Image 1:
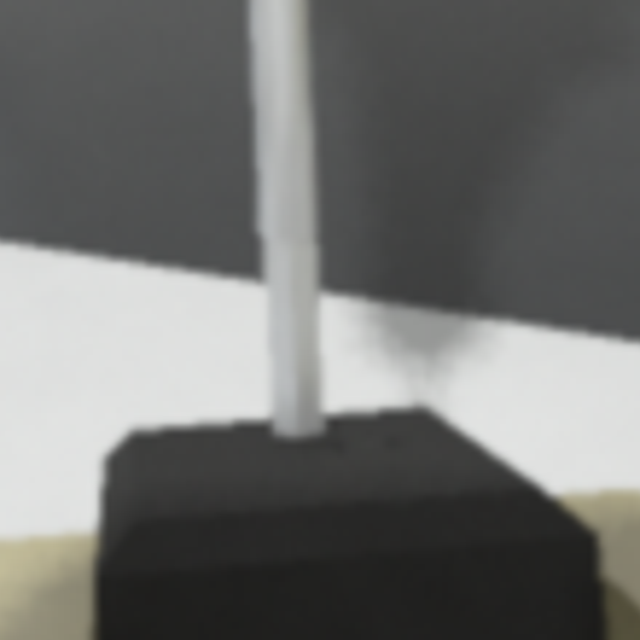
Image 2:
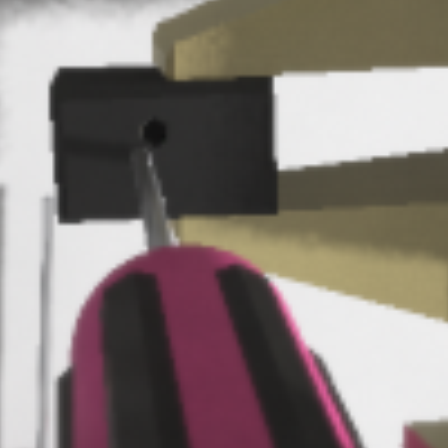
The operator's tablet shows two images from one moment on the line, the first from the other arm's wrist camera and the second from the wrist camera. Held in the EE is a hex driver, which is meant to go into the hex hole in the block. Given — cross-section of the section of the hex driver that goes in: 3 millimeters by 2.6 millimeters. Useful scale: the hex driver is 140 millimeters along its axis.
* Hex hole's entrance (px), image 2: [154, 132]
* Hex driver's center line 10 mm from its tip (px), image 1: [290, 237]
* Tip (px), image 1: [299, 433]
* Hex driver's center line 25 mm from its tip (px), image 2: [150, 203]
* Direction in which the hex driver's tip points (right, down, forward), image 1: [0.05, 1.00, -0.02]
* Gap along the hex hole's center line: 0 mm
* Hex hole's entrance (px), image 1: [367, 443]

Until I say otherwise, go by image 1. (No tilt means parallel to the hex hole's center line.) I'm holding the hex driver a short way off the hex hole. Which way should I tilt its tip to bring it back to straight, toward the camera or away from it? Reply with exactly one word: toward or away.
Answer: toward

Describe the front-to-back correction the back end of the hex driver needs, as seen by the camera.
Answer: Leaning away from the camera
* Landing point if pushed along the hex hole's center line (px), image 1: [299, 442]
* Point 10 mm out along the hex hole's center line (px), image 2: [152, 150]

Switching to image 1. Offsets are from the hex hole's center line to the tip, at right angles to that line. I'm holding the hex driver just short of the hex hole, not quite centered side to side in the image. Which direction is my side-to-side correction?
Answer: Rightward.
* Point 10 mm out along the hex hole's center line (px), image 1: [352, 242]
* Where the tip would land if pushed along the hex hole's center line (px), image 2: [140, 155]

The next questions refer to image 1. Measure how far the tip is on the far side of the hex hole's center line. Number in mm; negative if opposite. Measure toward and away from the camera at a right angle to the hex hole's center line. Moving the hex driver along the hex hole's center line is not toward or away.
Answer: 2

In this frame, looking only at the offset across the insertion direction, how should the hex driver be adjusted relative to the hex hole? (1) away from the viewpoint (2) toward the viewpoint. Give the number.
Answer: 2
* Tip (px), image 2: [140, 156]

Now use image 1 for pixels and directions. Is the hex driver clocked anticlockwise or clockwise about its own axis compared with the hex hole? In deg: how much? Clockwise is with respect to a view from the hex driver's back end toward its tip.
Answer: Unclear from this view: probably between 15.0° clockwise and 31.0° anticlockwise. A closer look or another angle would help.

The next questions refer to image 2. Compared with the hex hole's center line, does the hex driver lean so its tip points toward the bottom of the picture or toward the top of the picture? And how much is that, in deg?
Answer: 1.4° down

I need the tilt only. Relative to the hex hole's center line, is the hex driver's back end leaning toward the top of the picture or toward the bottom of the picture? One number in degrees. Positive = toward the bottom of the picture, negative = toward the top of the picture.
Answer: -1.4
